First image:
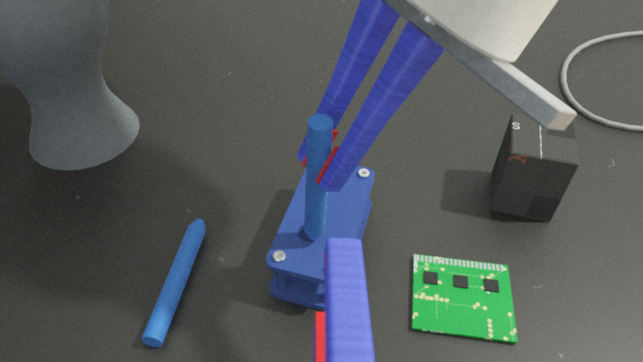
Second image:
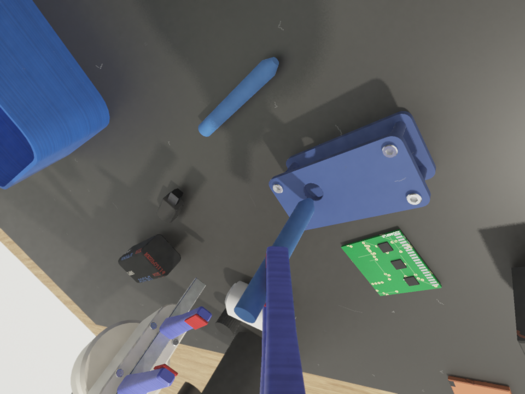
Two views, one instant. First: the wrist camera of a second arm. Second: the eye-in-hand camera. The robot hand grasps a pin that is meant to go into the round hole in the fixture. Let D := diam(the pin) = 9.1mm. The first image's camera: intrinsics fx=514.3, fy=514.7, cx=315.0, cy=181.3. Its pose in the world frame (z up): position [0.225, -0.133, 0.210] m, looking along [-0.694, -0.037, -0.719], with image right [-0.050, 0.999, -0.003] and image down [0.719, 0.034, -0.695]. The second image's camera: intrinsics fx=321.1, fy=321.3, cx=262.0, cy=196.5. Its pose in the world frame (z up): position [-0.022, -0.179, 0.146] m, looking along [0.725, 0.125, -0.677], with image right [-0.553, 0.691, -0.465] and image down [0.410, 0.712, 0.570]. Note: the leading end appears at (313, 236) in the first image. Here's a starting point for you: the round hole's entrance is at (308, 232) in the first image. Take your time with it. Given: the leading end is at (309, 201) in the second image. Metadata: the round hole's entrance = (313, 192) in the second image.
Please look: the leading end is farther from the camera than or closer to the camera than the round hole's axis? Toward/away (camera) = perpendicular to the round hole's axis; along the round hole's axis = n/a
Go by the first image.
closer
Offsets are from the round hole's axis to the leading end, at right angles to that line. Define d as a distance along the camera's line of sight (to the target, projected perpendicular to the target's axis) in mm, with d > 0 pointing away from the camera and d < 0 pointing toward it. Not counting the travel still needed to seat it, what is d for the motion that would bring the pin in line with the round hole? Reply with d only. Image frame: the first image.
4.0
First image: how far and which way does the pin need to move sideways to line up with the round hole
2.2 mm left
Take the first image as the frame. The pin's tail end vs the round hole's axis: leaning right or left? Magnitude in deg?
right, 2°
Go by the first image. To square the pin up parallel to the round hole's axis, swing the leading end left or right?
right
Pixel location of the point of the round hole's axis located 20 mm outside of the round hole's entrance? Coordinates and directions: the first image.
(308, 203)
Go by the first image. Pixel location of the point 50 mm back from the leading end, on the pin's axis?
(318, 157)
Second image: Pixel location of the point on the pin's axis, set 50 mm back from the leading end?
(265, 278)
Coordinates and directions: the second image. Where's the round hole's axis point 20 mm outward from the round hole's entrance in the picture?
(297, 216)
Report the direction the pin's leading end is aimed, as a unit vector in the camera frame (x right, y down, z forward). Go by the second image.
[0.45, -0.61, 0.65]
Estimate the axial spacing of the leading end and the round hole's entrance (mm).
2.0 mm
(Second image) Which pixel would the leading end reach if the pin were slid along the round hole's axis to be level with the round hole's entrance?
(311, 198)
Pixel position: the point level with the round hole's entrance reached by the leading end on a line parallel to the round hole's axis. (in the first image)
(313, 239)
